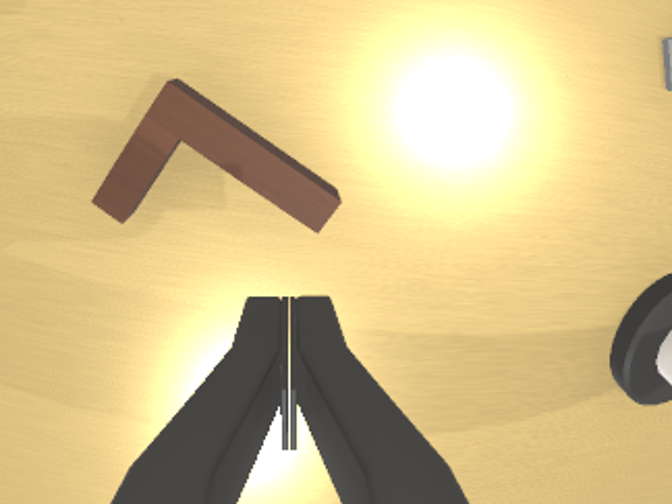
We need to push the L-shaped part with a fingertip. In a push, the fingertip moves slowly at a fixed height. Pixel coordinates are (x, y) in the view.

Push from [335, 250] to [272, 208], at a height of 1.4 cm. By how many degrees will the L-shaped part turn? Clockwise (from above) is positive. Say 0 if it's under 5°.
0
